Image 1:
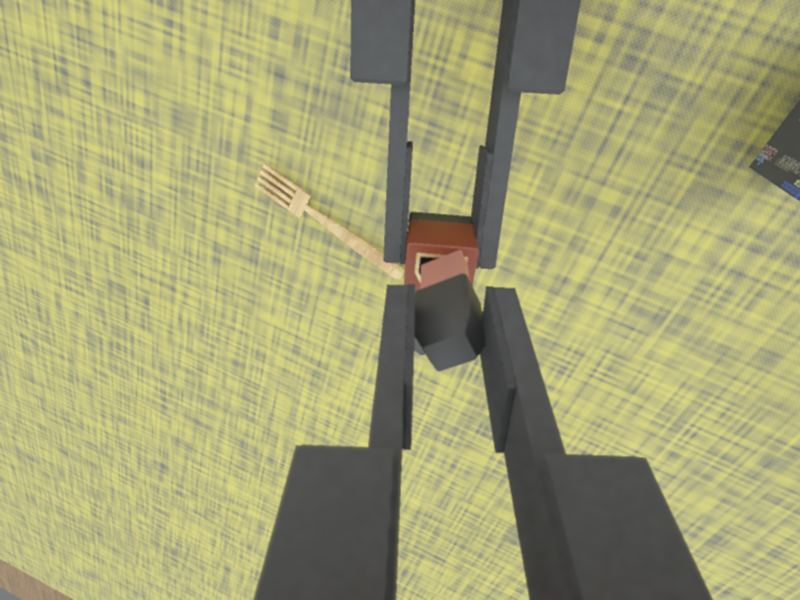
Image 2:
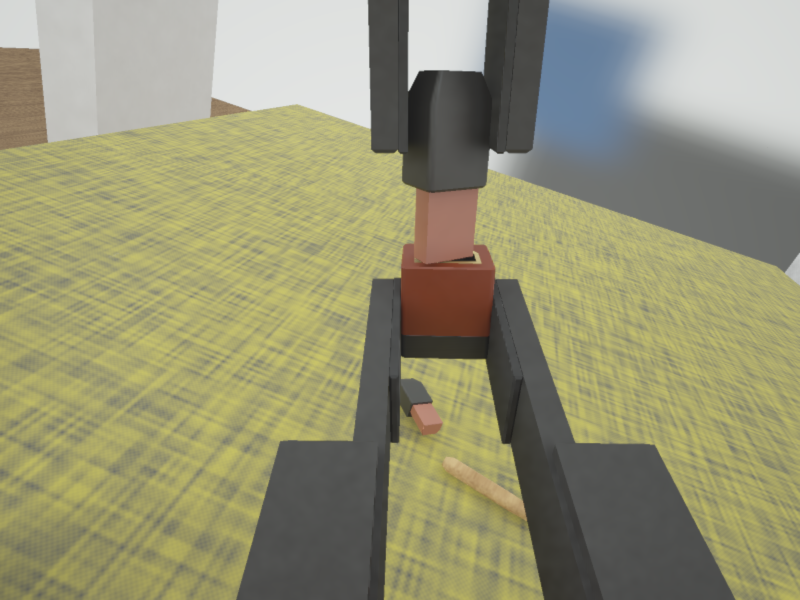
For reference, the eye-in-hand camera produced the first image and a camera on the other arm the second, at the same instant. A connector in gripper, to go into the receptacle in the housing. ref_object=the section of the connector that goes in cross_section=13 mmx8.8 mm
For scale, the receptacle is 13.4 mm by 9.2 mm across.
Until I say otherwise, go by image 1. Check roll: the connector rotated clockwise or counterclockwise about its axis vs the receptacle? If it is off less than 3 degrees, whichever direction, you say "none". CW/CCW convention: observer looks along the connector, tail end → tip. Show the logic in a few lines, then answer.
Across its tip, its midline runs from (427, 276) to (466, 260)
Matched to the receptacle, that would run from (425, 266) to (467, 270)
So it's rolled about 31° counterclockwise
=> Counterclockwise

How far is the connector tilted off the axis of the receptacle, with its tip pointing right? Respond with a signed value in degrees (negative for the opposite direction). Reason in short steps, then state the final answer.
Tip at (446, 268)
30 mm back along its center line: (449, 328)
If it were straight, that would be at (451, 327)
The difference has a component of 2.5 px left
At about 3.97 px/mm, that's 2.5 / 3.97 = 0.6 mm
Its tail end leans asin(0.6 / 30) = 1° that way, so its tip points right
=> 1
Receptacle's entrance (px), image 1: (440, 271)
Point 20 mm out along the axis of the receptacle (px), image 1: (442, 308)
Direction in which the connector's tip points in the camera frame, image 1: [0.06, -0.56, 0.83]
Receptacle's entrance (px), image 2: (446, 254)
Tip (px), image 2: (439, 255)
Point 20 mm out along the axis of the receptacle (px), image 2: (450, 169)
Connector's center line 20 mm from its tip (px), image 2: (444, 169)
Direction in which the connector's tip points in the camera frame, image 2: [-0.02, 0.91, 0.41]
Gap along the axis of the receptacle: 0.3 mm
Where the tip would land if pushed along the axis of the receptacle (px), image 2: (439, 256)
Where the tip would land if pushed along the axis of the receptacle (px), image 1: (446, 268)
